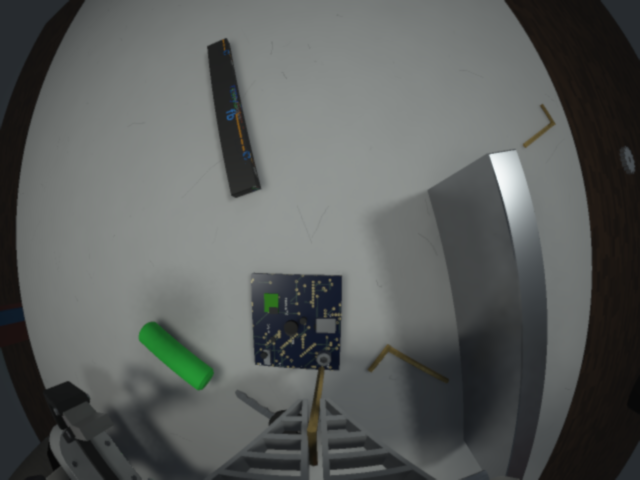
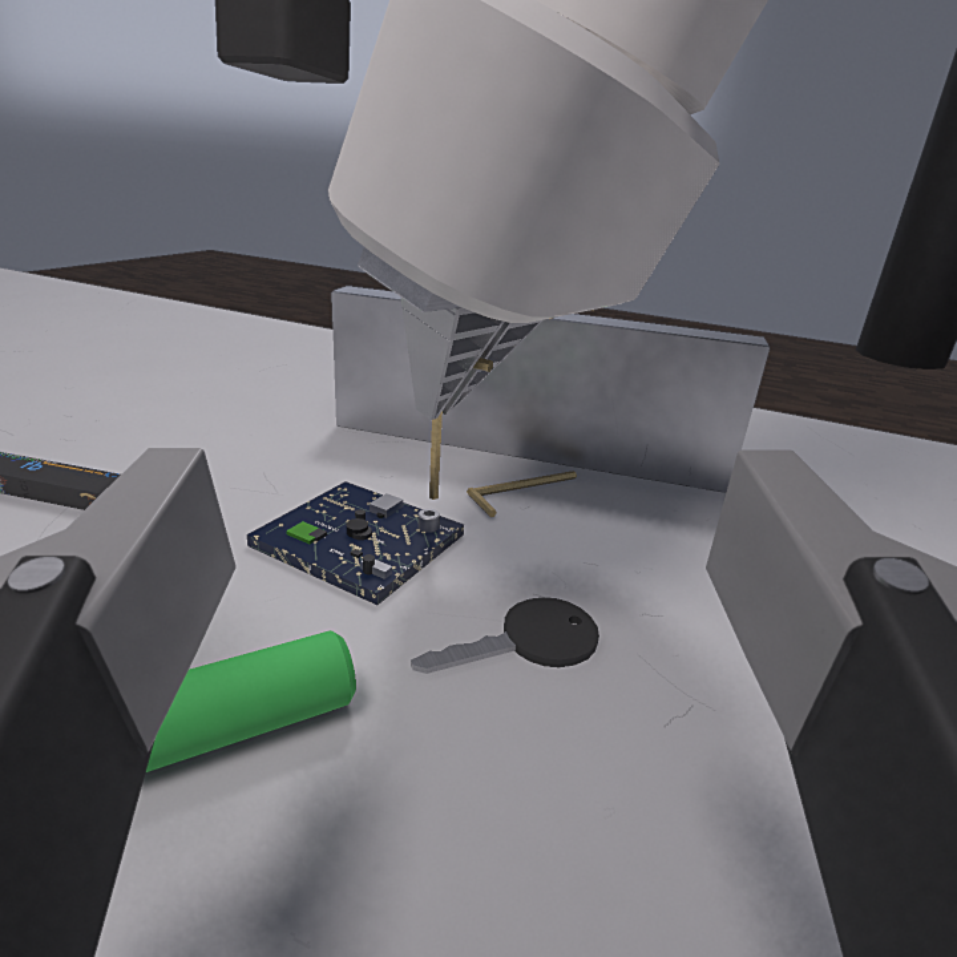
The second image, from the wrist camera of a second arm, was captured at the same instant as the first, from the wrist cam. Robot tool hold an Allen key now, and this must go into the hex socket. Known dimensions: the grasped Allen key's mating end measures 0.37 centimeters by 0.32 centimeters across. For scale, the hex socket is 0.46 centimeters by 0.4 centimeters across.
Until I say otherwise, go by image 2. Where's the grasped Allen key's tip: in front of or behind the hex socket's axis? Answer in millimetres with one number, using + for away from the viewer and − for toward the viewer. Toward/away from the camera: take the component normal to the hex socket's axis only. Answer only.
-1.7
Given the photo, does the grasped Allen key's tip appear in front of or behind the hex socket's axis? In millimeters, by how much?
in front, 1.7 mm
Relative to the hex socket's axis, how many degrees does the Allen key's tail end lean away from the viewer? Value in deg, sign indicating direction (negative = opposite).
0
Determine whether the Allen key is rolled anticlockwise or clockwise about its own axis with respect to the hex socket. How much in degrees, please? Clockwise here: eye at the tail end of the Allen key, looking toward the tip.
Hard to tell from this view: probably between 9° clockwise and 27° anticlockwise. A closer look or another angle would help.
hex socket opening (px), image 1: (323, 360)
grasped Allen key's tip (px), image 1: (321, 369)
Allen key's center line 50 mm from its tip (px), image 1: (312, 431)
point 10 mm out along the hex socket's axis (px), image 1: (322, 368)
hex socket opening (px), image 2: (429, 513)
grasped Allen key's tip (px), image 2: (433, 497)
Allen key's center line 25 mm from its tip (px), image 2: (436, 431)
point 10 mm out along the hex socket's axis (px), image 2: (430, 488)
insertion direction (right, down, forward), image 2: [-0.07, 0.89, 0.45]
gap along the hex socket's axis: 7.3 mm
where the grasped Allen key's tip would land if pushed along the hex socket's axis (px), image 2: (432, 515)
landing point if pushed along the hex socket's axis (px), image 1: (322, 363)
